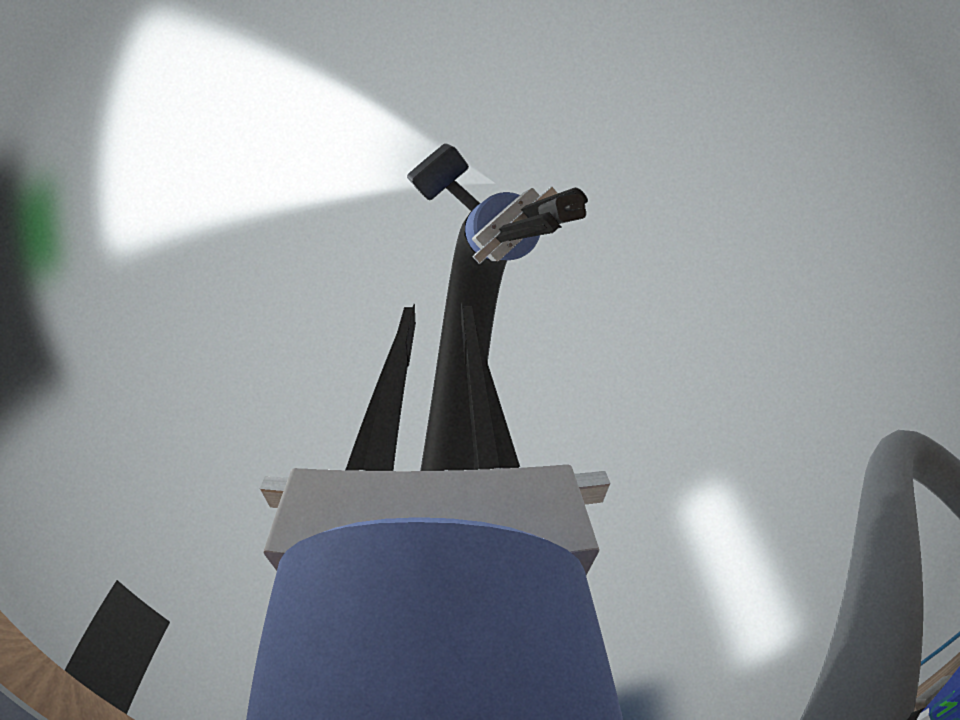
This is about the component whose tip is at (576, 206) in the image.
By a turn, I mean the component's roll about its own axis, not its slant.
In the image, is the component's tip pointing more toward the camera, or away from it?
Toward
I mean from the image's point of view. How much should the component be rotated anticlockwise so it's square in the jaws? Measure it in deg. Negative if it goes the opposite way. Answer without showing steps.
+29
